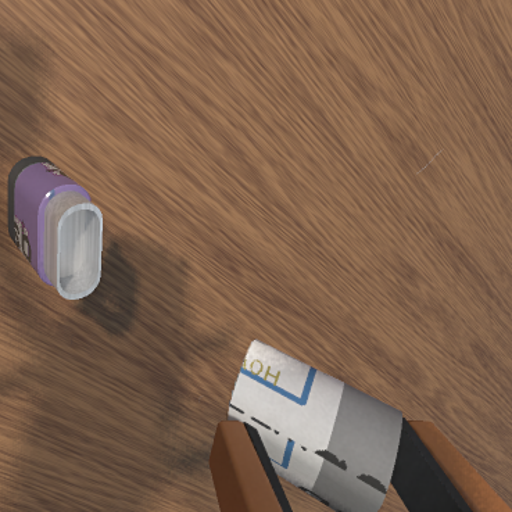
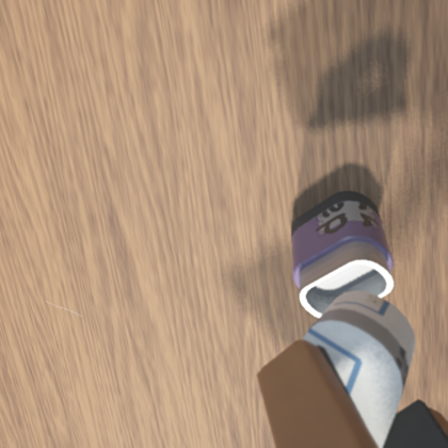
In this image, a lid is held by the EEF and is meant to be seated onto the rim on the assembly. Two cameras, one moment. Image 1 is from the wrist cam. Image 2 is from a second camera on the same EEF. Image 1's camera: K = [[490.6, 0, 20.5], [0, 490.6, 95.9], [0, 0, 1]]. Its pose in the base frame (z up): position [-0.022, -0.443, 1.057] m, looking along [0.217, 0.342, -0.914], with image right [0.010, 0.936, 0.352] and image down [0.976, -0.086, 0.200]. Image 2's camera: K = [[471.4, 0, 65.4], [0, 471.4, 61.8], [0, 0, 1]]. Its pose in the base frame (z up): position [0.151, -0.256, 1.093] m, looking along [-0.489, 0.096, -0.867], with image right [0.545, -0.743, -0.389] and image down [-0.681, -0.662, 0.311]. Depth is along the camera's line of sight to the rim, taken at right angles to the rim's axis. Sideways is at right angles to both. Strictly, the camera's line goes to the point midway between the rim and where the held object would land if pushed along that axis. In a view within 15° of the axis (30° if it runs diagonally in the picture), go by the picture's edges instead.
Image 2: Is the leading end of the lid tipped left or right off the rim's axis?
Right
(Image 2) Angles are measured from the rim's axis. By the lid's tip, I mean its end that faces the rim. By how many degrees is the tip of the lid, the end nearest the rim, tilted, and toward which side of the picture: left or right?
12.5° to the right
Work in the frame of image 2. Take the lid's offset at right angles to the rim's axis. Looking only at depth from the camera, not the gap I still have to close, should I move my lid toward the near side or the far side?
Toward the far side.
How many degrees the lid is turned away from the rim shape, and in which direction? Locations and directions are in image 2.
30.3° counterclockwise
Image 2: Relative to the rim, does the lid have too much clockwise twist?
No.
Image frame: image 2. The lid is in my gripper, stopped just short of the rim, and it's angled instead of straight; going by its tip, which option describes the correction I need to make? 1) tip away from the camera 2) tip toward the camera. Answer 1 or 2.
2
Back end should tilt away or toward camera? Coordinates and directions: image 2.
away
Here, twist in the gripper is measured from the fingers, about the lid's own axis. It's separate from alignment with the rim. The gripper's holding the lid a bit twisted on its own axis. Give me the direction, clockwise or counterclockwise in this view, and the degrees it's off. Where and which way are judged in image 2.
Counterclockwise, 25.4°
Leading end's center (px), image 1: [241, 392]
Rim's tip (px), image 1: [79, 252]
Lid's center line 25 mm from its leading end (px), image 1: [358, 458]
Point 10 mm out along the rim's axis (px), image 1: [94, 268]
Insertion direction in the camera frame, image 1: [-0.35, -0.20, 0.91]
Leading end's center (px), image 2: [358, 361]
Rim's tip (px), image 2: [344, 291]
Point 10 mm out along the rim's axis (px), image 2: [347, 311]
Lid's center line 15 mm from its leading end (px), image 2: [346, 383]
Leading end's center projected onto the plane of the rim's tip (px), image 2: [336, 237]
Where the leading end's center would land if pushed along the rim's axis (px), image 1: [126, 279]
